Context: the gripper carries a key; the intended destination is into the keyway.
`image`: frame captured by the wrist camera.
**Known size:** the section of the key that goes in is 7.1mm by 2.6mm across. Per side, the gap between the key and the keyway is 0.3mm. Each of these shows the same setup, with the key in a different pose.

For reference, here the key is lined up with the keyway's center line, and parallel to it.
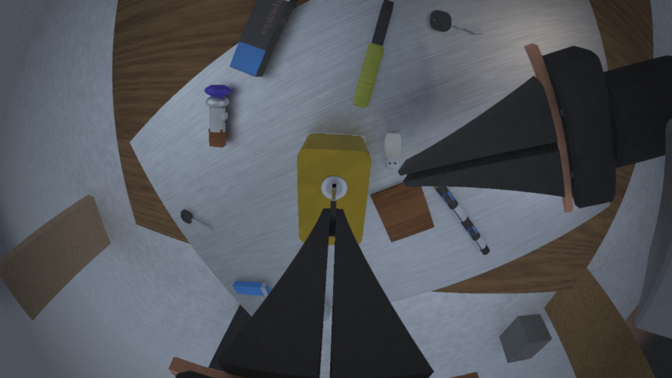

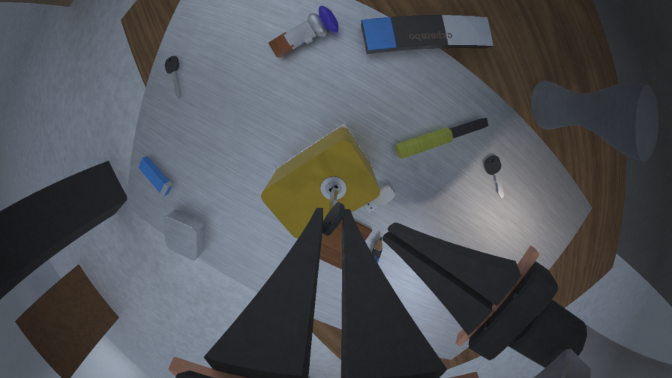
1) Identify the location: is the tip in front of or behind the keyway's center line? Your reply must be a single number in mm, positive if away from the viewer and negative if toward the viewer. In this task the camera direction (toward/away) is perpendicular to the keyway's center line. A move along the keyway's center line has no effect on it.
-1.1
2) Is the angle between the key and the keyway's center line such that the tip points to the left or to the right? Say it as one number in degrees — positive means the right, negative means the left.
0
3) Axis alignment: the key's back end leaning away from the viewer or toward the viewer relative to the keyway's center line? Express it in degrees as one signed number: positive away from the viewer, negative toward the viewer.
0

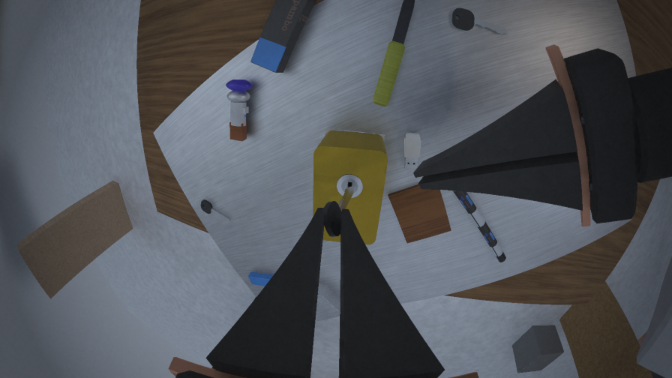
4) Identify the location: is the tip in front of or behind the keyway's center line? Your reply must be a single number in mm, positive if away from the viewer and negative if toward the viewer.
-1.0
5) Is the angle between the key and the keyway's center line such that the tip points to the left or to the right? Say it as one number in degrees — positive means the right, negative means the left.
11
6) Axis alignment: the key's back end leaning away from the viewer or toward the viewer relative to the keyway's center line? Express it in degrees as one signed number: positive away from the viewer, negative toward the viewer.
3

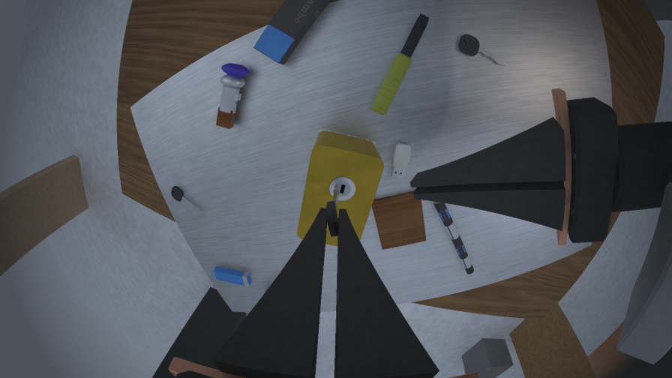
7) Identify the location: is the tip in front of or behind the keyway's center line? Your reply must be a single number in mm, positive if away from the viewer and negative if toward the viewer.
-0.1
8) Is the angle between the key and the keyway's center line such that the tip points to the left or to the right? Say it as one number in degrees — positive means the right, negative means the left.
2
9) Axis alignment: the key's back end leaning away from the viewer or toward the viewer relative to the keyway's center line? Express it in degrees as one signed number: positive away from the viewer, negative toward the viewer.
0

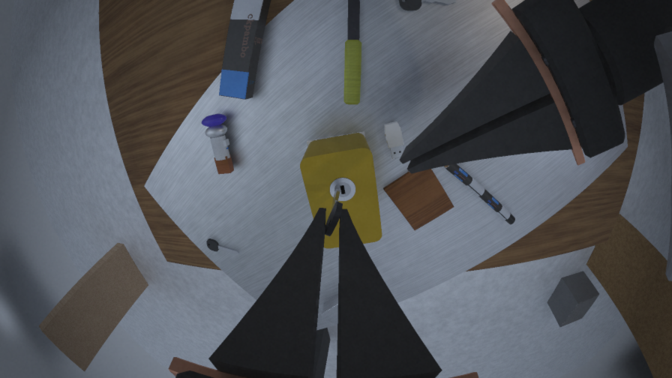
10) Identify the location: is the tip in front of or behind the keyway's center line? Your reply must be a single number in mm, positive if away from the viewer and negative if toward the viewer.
-0.3
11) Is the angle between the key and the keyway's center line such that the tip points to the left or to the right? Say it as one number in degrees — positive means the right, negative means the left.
3
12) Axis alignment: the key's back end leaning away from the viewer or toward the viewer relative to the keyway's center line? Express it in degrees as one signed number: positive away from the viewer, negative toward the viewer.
-2

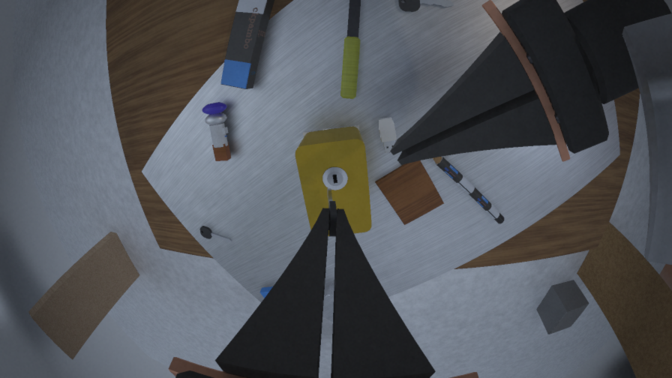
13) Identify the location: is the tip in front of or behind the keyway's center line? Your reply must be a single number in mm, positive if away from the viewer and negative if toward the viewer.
4.4
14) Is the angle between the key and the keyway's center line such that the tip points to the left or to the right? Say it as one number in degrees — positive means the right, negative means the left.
-5
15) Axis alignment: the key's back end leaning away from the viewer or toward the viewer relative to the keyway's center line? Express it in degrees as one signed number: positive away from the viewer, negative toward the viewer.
-1

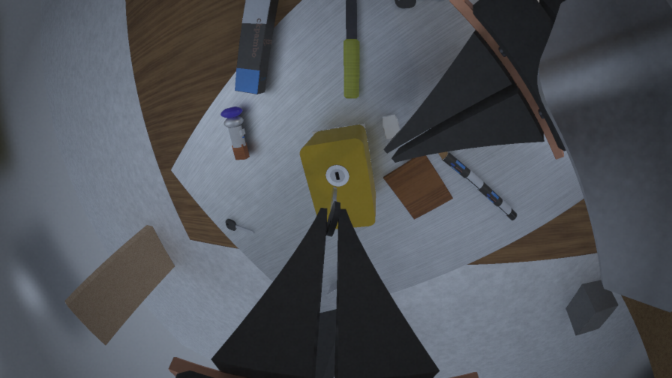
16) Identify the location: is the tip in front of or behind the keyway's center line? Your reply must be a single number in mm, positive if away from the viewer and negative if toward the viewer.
-0.9
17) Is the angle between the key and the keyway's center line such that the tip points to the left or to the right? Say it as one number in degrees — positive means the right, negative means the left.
-7
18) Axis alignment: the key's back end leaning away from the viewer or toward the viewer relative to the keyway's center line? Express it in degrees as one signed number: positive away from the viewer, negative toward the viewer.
-4

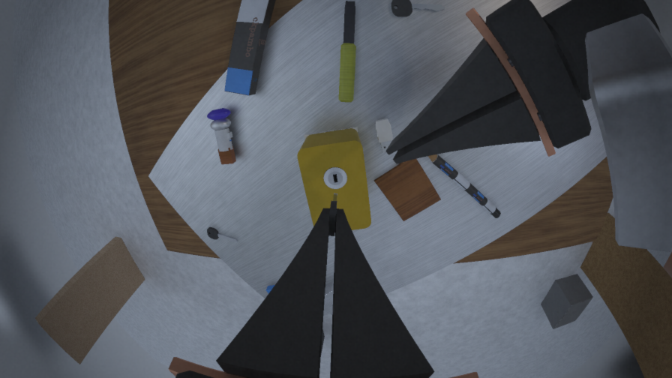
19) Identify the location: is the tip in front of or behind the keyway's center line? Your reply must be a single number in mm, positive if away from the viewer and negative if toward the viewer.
3.8
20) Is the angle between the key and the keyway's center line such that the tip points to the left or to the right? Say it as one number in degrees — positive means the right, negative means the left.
2
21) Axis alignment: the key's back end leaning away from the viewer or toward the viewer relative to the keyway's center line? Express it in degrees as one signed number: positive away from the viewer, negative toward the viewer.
-7
